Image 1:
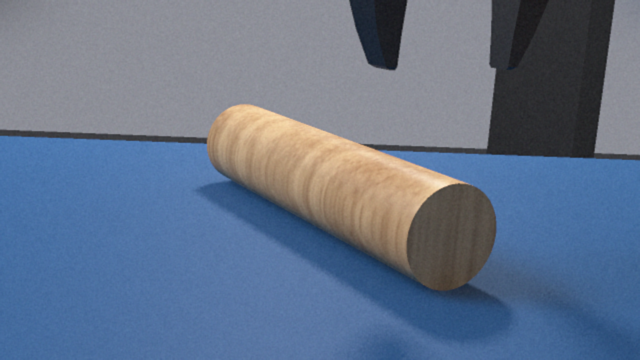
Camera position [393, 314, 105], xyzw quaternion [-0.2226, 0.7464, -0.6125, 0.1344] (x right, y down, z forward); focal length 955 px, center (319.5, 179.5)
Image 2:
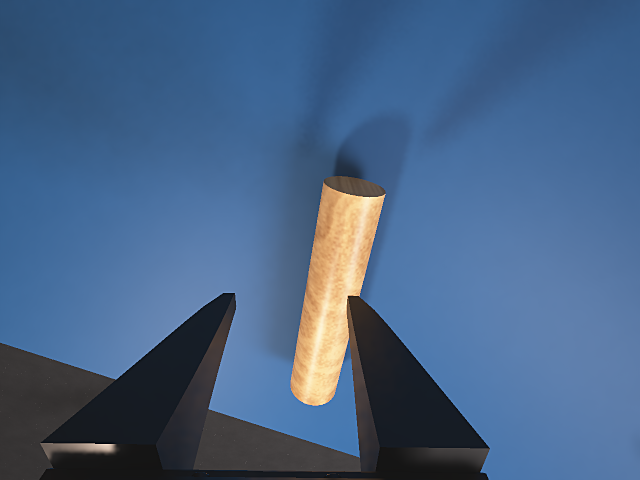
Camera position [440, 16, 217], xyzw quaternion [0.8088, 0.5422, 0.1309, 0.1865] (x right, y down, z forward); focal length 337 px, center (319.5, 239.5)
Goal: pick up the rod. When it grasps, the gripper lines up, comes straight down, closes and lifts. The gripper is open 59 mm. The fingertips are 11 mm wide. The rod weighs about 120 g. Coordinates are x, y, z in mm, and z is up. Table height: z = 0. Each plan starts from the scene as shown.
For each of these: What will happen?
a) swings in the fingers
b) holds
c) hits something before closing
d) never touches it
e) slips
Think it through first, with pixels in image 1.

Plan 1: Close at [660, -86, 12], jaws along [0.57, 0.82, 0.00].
Open fingertips: [188, 152] and [296, 150]
Their height above the table: 12 mm
Way in: clear.
Between the pads: nothing. They close 5 mm to the side of it.
Answer: d

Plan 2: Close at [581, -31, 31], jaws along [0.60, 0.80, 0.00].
Open fingertips: [262, 152] and [391, 151]
Their height above the table: 31 mm
Way in: clear.
The fingers overlap it by 7 mm from their tips.
They meet a corner or a slope.
That's too steep for friction to hold.
Answer: e
